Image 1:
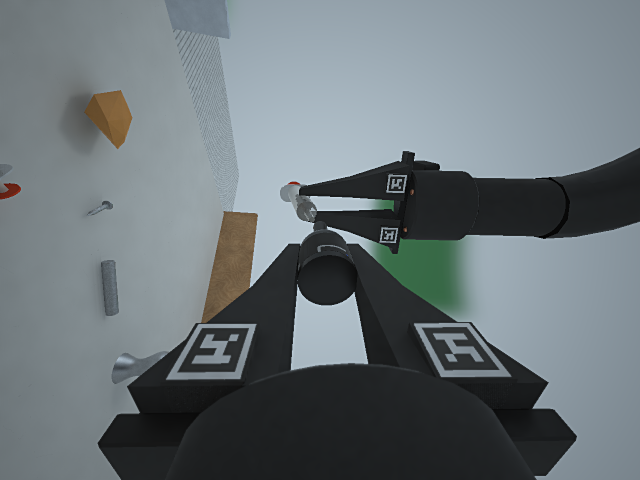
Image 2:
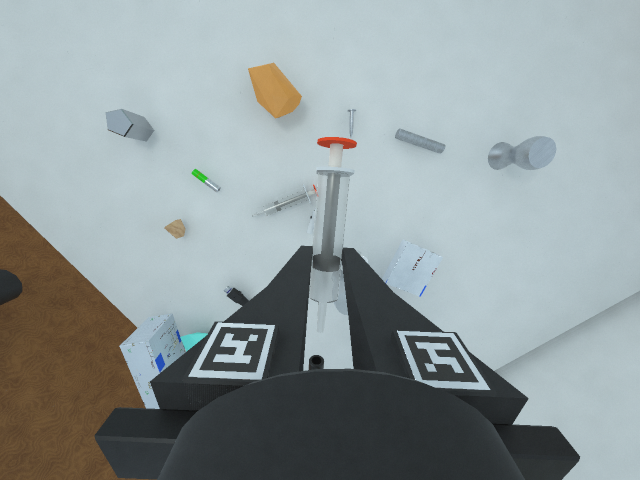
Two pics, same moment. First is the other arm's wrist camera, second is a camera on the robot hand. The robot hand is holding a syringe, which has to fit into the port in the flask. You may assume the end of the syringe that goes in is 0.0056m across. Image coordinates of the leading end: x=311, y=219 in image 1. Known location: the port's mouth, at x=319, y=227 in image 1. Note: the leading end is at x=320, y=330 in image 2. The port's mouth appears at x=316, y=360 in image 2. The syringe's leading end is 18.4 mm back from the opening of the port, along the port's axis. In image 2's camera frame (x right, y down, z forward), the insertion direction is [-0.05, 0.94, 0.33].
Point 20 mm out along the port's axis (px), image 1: x=318, y=217
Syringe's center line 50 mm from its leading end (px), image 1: x=301, y=203
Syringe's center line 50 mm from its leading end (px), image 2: x=327, y=251
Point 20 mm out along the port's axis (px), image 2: x=318, y=334
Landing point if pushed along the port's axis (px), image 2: x=318, y=353
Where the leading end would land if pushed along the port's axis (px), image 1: x=312, y=229
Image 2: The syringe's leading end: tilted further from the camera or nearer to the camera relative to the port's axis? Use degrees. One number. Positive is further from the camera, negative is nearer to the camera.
-10
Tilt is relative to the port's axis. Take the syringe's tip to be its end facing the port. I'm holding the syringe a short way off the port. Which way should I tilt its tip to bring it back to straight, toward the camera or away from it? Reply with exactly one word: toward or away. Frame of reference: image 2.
away
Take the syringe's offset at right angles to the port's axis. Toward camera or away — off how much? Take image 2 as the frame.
5.2 mm away from the camera.
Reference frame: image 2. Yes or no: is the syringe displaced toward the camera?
No
